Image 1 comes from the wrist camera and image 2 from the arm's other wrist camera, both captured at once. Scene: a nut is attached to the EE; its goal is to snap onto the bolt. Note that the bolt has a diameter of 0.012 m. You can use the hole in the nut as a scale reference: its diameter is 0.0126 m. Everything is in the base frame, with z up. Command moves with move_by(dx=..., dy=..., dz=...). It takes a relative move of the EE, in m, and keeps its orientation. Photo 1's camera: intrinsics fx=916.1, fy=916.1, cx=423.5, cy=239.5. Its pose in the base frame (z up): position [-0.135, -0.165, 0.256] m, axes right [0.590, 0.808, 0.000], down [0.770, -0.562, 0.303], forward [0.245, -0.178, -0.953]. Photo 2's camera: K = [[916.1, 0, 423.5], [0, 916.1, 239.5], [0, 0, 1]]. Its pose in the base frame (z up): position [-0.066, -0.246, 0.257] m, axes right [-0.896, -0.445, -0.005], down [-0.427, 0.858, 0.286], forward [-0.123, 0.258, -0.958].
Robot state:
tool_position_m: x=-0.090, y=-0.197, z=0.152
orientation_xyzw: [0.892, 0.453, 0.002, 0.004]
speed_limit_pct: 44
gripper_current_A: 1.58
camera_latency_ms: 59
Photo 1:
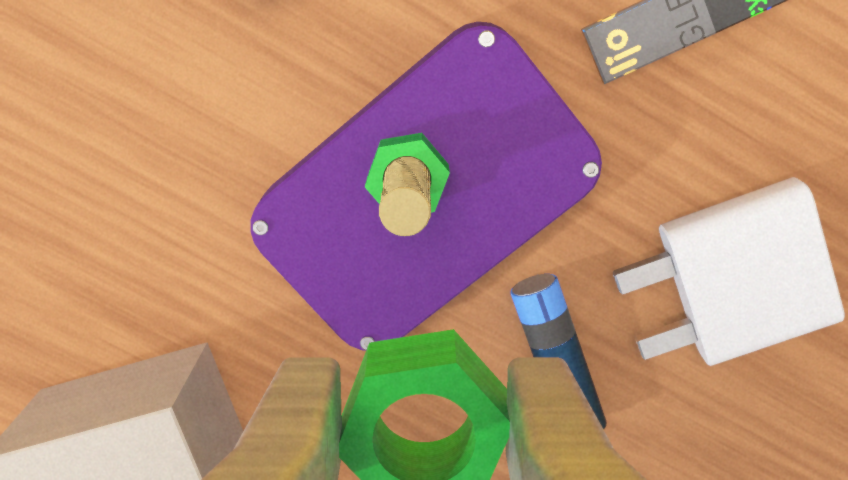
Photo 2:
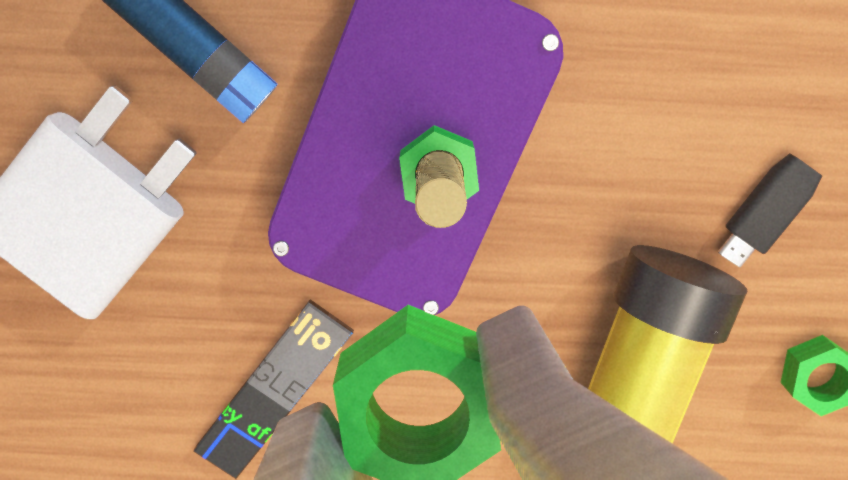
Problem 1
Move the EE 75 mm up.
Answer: move_by(dx=0.000, dy=0.000, dz=0.075)

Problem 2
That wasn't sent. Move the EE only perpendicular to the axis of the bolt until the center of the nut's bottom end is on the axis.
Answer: move_by(dx=-0.003, dy=-0.003, dz=0.000)
